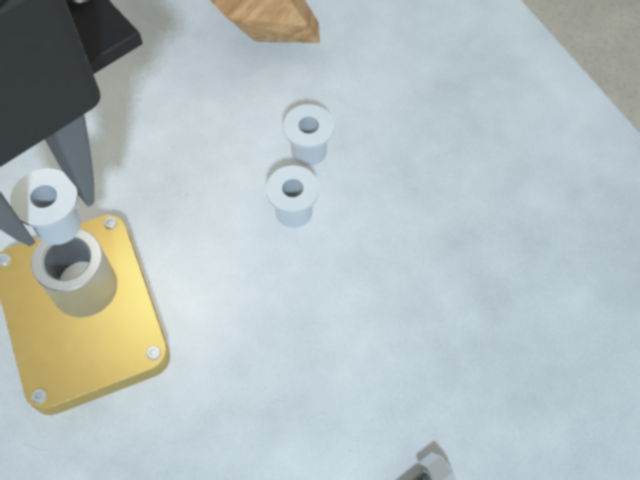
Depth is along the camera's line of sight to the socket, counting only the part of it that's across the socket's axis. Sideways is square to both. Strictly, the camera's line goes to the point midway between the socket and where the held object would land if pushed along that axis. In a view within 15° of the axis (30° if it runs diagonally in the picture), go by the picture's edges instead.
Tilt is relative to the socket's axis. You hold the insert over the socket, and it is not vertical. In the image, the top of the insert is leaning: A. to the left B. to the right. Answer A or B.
B
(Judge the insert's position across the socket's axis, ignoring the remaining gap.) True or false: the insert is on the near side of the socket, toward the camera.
False
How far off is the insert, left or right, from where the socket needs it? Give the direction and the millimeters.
4 mm right
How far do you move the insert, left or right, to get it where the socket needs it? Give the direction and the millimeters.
4 mm left
